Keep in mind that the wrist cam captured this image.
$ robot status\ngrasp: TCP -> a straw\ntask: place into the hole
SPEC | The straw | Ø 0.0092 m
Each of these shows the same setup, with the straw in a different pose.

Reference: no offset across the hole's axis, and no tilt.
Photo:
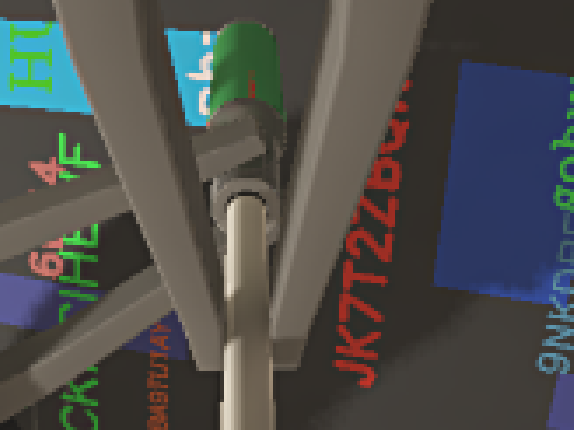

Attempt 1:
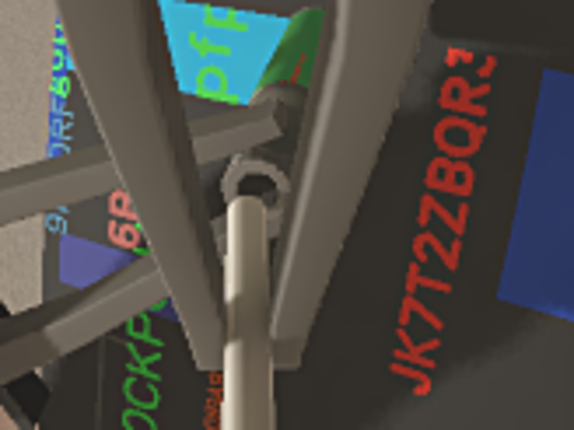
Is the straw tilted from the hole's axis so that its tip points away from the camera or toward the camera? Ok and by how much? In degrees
away, 4 degrees
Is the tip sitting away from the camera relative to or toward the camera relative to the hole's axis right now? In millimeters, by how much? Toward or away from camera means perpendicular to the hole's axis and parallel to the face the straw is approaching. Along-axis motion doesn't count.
away, 5.9 mm
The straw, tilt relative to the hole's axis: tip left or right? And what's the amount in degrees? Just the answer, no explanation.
left, 11 degrees

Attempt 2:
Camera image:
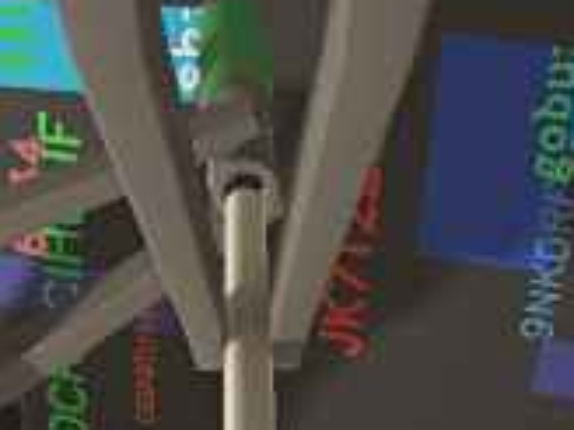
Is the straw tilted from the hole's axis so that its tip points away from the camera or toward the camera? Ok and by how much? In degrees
0 degrees
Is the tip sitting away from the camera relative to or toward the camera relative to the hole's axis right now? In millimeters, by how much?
away, 0.4 mm
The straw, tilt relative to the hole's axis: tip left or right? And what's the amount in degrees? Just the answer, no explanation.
right, 2 degrees

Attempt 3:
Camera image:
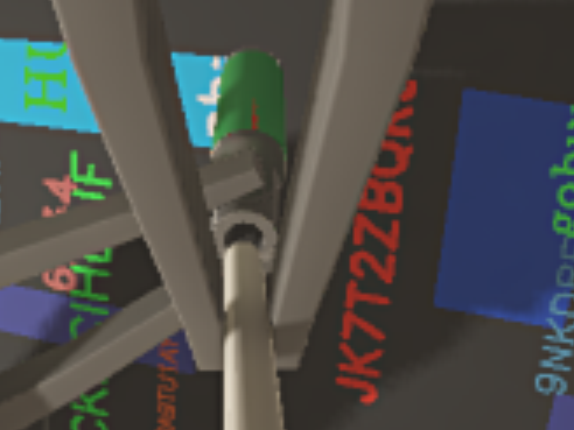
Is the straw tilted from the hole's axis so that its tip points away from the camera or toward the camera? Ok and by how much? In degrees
away, 16 degrees
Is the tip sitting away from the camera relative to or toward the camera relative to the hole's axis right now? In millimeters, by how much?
away, 1.4 mm
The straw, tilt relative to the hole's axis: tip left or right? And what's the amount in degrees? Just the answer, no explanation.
left, 2 degrees

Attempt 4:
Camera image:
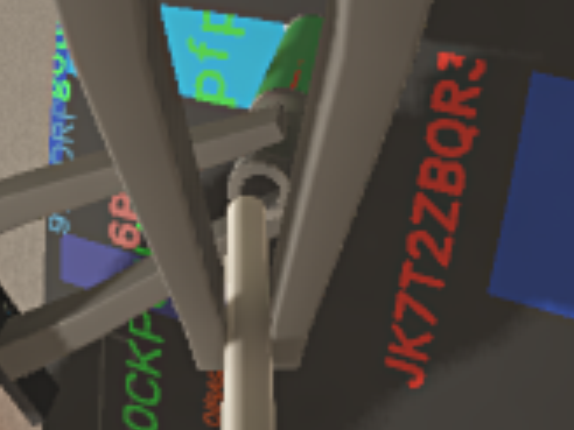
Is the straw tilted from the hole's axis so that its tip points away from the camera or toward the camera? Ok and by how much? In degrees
away, 4 degrees
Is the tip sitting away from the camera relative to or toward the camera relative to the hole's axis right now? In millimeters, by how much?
toward, 0.3 mm
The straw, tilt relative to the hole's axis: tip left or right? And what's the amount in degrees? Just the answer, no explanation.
left, 10 degrees

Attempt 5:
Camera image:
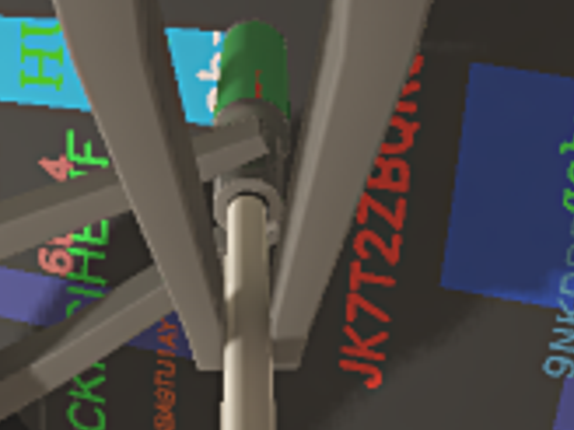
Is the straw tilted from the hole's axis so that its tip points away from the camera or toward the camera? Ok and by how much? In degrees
0 degrees
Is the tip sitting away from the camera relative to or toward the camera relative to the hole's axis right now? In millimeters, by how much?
0.0 mm
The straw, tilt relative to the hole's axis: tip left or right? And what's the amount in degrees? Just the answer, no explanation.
left, 1 degree

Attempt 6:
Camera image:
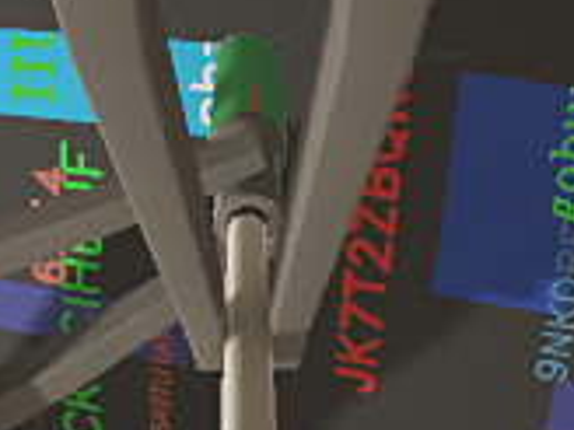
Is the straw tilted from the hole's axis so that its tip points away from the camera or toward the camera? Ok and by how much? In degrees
away, 7 degrees
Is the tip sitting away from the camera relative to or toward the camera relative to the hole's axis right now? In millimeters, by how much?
away, 0.5 mm
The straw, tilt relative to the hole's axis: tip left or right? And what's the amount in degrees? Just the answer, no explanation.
0 degrees

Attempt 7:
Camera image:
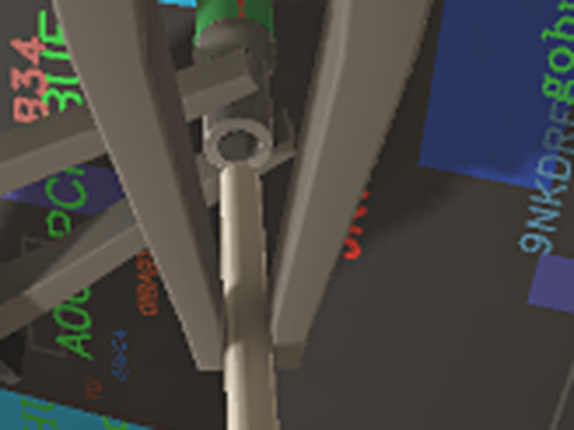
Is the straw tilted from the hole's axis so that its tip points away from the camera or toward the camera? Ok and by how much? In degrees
0 degrees
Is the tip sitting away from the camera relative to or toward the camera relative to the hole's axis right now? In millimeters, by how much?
toward, 0.2 mm
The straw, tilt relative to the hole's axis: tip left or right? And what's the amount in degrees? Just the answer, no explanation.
0 degrees
